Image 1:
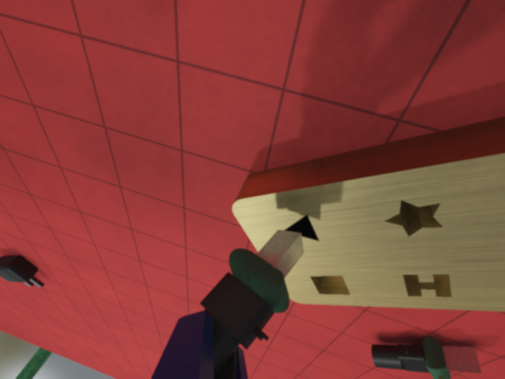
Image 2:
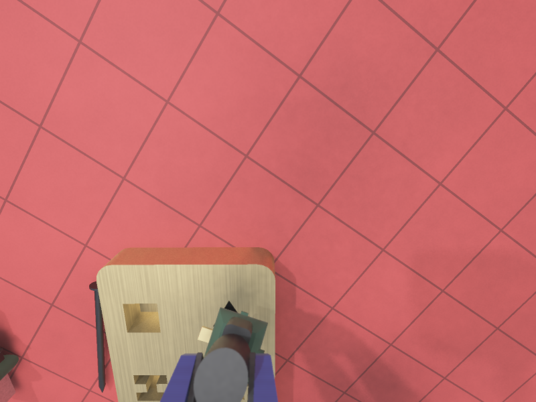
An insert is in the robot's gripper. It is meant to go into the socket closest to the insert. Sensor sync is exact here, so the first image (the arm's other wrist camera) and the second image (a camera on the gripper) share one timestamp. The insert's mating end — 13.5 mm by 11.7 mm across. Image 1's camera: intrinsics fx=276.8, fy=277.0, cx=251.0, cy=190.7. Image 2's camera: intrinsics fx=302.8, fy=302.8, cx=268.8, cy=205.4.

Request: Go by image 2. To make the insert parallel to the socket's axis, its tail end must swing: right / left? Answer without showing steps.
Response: right
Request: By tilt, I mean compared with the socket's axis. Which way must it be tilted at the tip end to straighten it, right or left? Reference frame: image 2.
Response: left
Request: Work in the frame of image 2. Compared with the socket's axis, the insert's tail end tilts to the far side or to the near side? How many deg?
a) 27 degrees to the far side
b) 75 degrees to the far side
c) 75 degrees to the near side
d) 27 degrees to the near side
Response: d
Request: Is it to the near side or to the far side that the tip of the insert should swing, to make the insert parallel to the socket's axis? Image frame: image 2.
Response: near side
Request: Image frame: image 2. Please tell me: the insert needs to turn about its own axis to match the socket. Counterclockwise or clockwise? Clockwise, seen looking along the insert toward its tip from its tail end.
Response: counterclockwise
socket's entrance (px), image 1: x=302, y=229
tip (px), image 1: x=294, y=238
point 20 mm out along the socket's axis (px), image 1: x=294, y=270
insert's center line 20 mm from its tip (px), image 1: x=260, y=279
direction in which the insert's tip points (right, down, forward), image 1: [0.65, -0.64, 0.41]
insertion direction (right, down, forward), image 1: [0.28, -0.64, 0.71]
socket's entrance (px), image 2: x=229, y=317
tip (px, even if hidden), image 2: x=239, y=332
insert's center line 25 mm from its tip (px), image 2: x=233, y=347
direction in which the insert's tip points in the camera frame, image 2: [-0.01, 0.19, 0.98]
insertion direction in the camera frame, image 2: [-0.01, -0.28, 0.96]
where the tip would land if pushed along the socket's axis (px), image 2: x=241, y=318
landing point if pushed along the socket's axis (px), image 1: x=298, y=220
